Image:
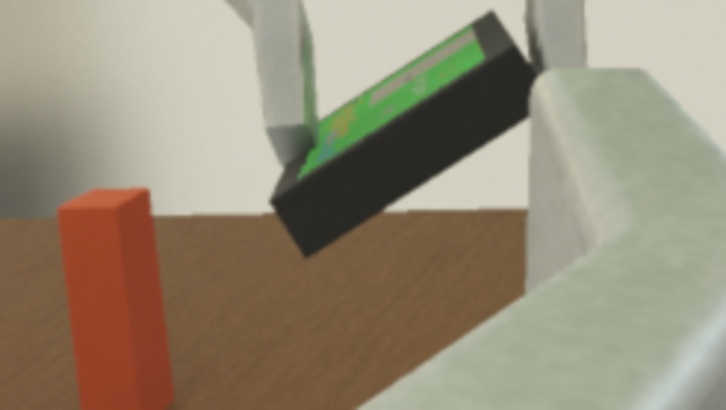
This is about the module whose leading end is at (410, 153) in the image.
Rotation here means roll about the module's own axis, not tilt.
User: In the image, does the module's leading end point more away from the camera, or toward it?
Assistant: Toward
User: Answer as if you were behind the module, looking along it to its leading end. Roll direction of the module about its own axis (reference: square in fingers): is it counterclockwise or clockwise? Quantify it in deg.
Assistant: 28° clockwise
